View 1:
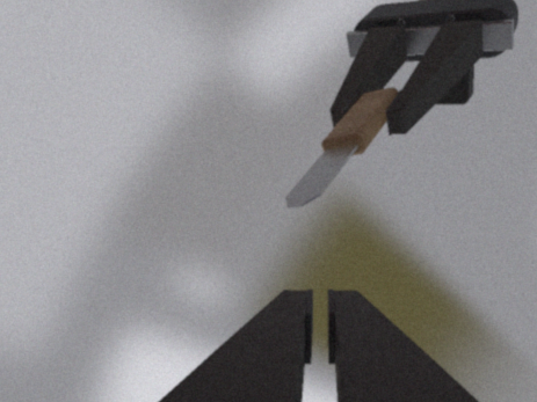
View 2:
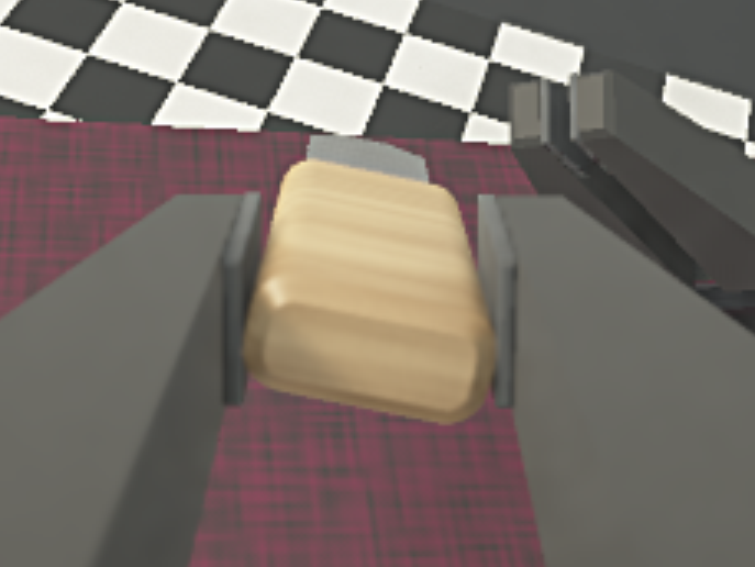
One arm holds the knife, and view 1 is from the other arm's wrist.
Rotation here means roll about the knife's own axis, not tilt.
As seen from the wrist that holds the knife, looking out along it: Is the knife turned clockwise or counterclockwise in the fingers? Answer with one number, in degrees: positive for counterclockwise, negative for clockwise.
-12

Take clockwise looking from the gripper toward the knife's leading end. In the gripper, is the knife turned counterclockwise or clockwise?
clockwise
